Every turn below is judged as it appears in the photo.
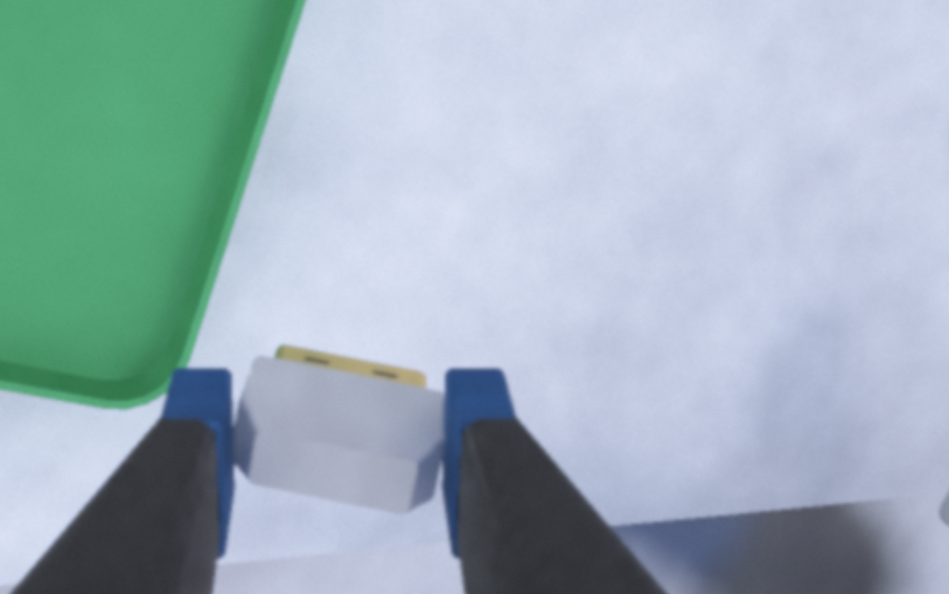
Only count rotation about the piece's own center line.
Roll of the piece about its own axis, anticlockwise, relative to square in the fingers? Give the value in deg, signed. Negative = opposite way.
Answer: -10
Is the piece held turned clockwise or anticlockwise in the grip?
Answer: clockwise
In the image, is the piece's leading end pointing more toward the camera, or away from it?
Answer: away
